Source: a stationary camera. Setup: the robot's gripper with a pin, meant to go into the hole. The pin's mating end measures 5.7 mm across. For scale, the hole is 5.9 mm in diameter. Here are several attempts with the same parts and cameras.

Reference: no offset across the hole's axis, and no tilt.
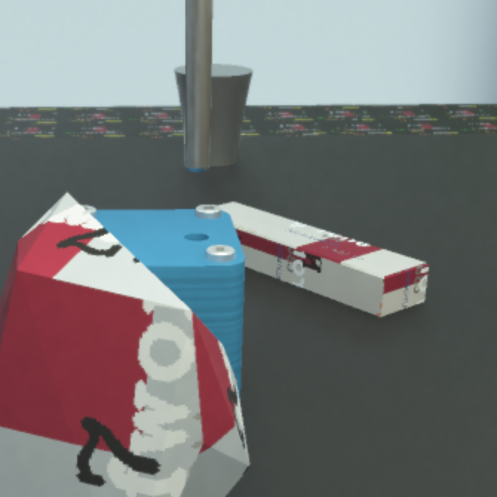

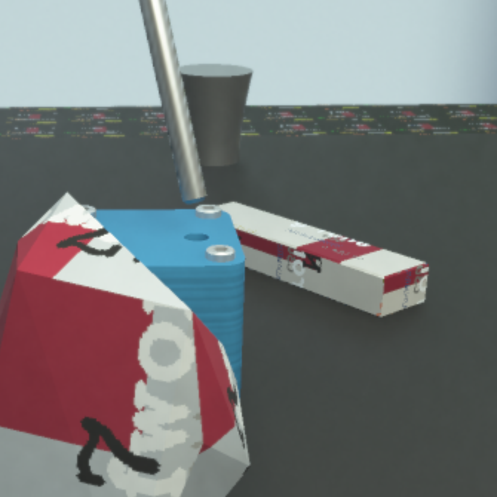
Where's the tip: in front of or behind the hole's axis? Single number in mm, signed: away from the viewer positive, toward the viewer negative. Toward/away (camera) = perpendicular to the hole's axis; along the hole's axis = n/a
-2.0
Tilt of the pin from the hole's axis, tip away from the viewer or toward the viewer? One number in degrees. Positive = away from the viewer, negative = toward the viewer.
-11
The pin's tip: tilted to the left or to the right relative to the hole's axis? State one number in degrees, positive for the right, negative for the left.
13
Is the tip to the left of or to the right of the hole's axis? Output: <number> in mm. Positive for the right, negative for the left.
-0.4
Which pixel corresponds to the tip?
(195, 202)
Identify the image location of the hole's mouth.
(196, 237)
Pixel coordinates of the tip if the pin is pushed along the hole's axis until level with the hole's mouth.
(195, 239)
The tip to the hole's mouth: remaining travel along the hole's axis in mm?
8.8 mm

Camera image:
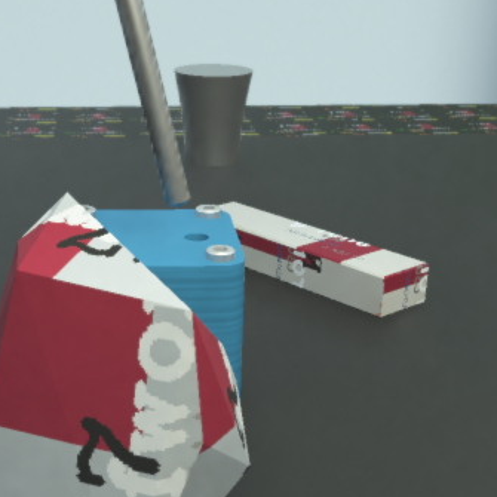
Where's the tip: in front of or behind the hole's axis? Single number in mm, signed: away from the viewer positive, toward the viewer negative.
-2.3
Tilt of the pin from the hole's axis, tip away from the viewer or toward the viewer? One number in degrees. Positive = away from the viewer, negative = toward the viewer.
-2
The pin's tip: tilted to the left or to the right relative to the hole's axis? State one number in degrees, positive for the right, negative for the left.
14
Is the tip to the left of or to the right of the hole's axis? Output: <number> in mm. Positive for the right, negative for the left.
-4.1
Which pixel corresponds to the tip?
(179, 204)
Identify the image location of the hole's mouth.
(196, 237)
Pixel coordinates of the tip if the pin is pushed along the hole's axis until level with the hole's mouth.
(179, 239)
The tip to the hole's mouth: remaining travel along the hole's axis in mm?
8.3 mm
